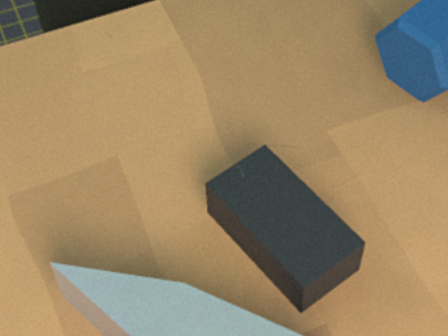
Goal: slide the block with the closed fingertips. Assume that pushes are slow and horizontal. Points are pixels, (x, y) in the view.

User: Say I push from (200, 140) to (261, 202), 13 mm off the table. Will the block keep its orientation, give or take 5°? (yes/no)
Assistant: yes
